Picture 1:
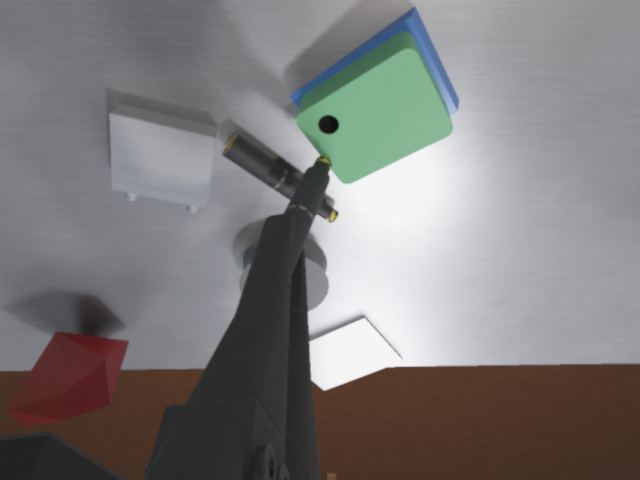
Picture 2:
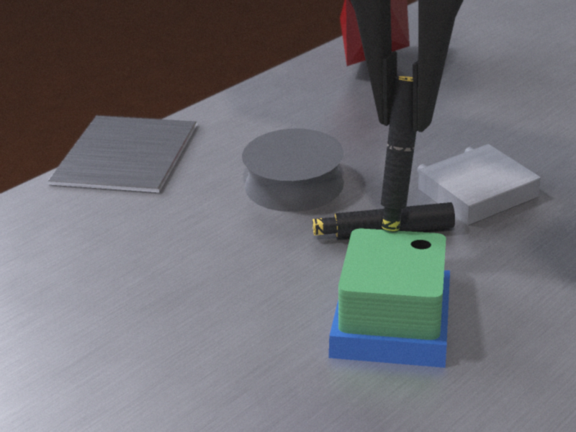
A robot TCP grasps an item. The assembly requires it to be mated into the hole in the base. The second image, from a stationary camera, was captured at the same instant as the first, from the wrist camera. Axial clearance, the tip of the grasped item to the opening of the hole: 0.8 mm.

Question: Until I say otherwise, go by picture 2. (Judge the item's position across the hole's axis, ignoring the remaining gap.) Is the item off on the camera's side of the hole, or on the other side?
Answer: the other side
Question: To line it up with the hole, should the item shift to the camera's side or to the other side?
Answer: the camera's side
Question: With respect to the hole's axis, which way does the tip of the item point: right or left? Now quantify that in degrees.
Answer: 5° left
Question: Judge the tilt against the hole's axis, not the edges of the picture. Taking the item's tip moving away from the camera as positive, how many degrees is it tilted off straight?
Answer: -10°
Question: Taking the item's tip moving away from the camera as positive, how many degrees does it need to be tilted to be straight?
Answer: 10°
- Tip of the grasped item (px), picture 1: (323, 162)
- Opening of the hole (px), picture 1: (328, 124)
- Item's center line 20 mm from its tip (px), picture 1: (309, 193)
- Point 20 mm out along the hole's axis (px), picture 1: (324, 153)
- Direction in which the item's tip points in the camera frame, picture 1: [0.27, -0.68, 0.68]
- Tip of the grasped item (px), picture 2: (390, 228)
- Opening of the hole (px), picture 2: (420, 244)
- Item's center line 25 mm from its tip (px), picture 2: (398, 168)
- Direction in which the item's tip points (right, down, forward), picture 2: [-0.09, 0.95, 0.29]
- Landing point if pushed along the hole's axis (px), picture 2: (390, 230)
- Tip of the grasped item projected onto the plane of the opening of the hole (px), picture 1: (324, 161)
